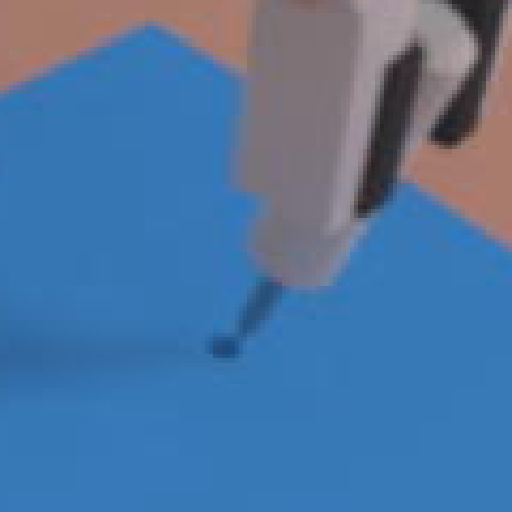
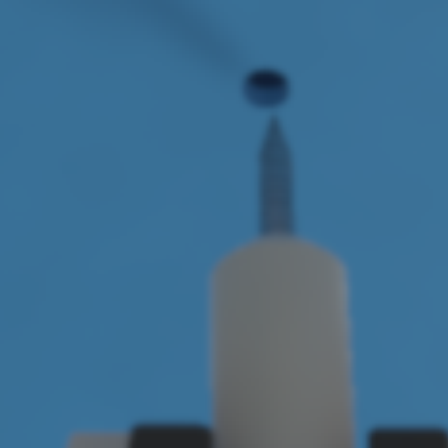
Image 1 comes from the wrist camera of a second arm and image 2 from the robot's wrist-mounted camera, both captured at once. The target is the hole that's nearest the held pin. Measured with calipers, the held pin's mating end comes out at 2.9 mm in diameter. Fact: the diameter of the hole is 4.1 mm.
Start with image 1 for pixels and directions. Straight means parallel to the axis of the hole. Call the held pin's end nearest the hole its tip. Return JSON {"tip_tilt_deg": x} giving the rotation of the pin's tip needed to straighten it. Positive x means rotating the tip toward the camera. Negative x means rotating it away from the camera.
{"tip_tilt_deg": 7}

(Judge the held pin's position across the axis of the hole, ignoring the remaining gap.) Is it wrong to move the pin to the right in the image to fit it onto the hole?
Yes

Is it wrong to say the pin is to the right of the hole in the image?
No

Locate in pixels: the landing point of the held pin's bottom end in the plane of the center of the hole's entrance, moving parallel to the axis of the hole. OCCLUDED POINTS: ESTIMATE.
(237, 350)

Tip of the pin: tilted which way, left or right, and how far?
16° to the left

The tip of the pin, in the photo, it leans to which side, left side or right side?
left

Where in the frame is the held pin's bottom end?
(239, 338)

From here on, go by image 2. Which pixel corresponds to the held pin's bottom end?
(273, 116)

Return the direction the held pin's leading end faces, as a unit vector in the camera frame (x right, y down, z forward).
[-0.03, -0.81, 0.59]

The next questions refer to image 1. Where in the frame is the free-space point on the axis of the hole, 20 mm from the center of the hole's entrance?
(240, 213)

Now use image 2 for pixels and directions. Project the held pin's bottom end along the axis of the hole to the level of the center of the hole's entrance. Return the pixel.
(274, 104)

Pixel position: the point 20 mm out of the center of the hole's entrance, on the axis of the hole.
(260, 235)

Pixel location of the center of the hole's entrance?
(266, 88)

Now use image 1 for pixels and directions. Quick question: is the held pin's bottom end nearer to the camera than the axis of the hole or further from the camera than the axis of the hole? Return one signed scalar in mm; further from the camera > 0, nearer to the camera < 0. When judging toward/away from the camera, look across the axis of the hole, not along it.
-0.2

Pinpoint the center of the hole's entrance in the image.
(223, 347)

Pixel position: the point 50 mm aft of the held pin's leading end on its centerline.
(420, 45)

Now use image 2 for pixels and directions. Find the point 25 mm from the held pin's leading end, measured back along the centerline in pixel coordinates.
(281, 374)

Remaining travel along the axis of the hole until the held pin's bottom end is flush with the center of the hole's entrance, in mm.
1.8 mm

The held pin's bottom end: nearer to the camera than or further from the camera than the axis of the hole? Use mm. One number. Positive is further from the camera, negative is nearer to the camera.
1.5

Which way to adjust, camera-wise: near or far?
Near.
